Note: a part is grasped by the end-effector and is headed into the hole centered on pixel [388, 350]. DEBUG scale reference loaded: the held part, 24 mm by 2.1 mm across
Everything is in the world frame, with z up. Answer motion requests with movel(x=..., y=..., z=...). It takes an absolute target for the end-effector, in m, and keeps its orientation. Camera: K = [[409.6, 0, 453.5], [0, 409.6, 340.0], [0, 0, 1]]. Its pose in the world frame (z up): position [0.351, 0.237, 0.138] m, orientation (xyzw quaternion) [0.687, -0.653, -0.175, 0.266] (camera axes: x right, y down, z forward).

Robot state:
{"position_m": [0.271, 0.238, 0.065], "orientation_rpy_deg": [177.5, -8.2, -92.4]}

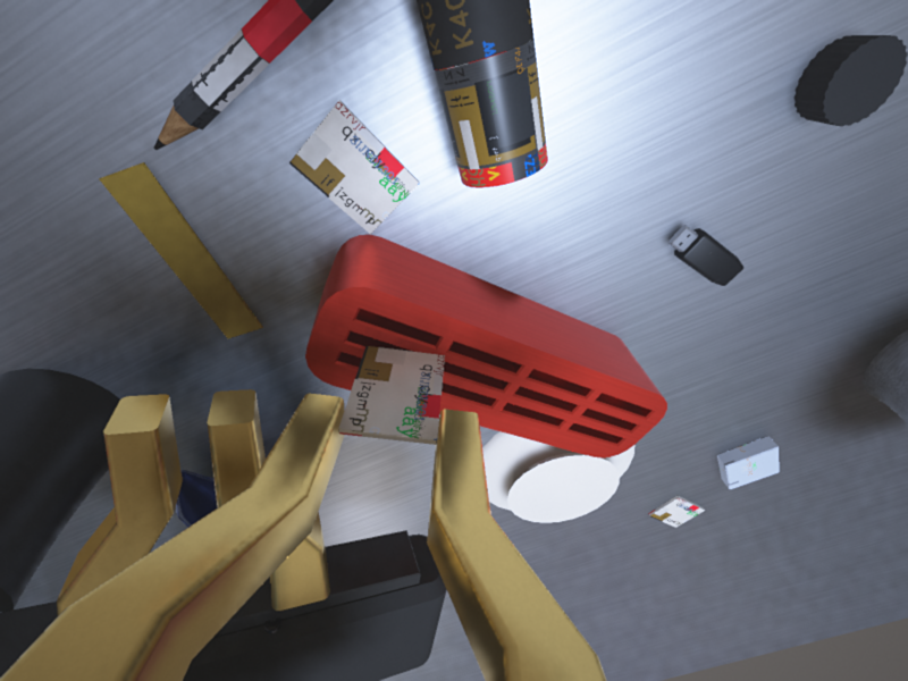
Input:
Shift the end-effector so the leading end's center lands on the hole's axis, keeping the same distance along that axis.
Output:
movel(x=0.271, y=0.243, z=0.065)
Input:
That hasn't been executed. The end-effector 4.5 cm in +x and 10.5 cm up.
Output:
movel(x=0.316, y=0.238, z=0.170)
